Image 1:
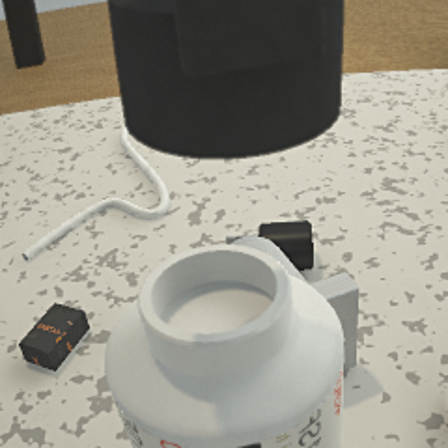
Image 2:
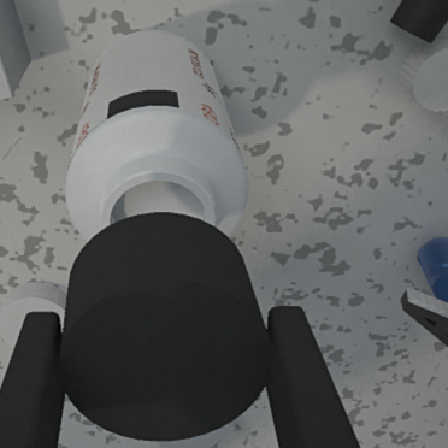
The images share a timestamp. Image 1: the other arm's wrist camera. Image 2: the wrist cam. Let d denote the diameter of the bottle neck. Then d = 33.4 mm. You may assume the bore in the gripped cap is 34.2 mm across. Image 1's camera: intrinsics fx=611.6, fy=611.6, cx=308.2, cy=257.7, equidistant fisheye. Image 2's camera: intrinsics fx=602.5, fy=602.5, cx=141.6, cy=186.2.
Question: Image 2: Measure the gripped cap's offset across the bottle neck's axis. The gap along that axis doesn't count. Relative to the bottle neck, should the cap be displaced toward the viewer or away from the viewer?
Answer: Away from the viewer

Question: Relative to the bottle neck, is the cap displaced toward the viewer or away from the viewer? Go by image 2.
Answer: Toward the viewer
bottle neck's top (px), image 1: [213, 288]
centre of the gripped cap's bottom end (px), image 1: [232, 107]
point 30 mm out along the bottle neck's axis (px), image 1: [194, 163]
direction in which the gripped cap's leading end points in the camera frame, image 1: [-0.01, 0.78, 0.63]
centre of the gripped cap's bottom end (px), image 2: [158, 289]
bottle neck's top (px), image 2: [158, 223]
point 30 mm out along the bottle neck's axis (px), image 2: [161, 291]
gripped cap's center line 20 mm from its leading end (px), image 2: [164, 354]
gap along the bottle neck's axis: 39.5 mm
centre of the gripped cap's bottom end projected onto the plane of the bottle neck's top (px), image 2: [154, 198]
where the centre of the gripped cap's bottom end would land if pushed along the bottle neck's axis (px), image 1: [249, 278]

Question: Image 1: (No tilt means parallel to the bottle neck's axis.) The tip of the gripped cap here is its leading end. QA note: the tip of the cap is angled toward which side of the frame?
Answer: Left

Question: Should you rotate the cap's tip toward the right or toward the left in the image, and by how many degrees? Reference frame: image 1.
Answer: Toward the right, 2°

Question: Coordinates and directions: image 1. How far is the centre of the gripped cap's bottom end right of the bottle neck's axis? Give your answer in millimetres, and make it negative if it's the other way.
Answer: 8.0

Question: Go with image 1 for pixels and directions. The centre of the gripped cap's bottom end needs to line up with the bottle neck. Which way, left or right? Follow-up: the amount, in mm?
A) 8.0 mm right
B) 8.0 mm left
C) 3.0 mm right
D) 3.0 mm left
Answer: B
